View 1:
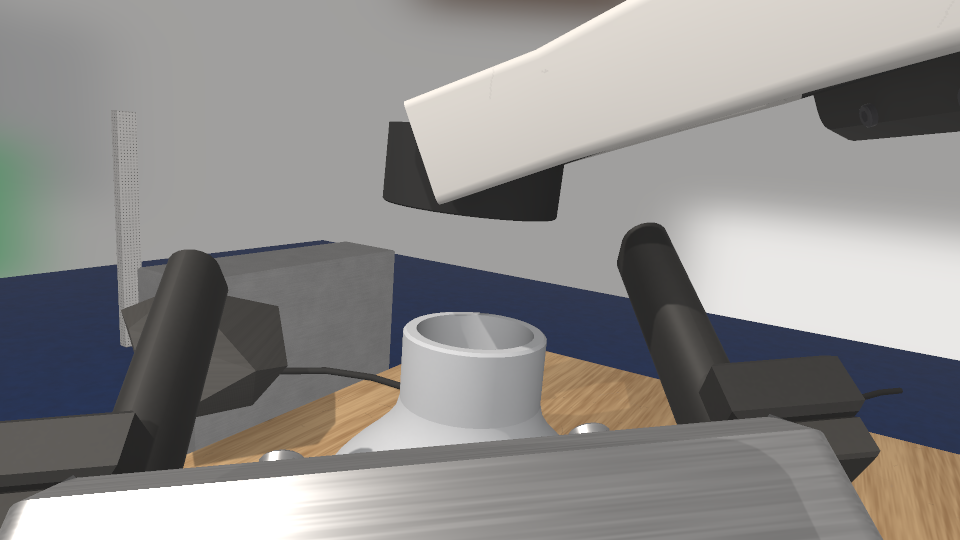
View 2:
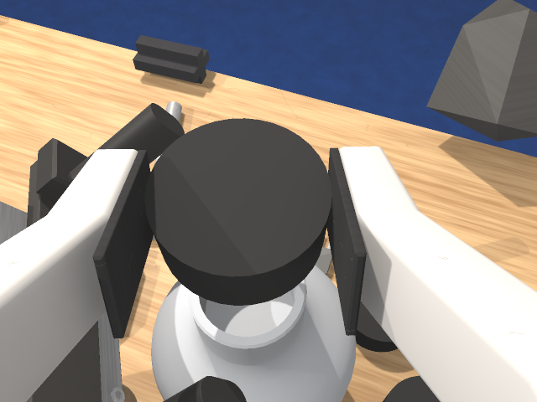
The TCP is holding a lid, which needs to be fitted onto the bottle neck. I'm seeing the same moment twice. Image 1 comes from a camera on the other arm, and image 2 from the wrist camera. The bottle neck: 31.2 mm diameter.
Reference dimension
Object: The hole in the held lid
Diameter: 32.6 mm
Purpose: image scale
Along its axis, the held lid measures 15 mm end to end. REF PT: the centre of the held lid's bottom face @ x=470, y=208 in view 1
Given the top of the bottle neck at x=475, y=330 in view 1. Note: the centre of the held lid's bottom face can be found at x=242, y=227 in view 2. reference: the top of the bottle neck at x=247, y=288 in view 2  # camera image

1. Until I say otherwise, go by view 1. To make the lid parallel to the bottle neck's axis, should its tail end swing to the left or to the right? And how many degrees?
Left, 2.4°
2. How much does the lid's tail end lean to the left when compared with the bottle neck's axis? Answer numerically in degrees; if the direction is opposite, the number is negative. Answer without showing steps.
-2.4
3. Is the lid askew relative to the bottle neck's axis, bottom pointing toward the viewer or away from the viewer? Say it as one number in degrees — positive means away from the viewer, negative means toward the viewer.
-0.4
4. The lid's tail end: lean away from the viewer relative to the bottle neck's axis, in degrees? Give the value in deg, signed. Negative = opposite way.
0.4
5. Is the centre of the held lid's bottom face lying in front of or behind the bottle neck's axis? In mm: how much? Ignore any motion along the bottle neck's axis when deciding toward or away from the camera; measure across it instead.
Behind, 0.6 mm
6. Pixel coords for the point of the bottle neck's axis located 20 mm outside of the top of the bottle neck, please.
x=482, y=239
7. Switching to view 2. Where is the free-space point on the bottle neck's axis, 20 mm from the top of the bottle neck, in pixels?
x=243, y=253
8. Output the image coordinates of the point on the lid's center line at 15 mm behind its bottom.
x=238, y=191
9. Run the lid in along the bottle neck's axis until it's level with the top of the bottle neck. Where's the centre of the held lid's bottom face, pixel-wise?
x=247, y=277
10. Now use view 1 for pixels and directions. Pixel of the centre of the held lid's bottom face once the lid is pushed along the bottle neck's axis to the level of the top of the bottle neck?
x=461, y=328
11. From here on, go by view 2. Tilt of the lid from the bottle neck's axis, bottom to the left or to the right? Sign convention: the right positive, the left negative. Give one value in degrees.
-0.4
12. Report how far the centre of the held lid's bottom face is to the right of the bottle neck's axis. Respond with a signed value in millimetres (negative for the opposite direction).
0.5
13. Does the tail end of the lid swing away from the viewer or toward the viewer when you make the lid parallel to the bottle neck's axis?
Away
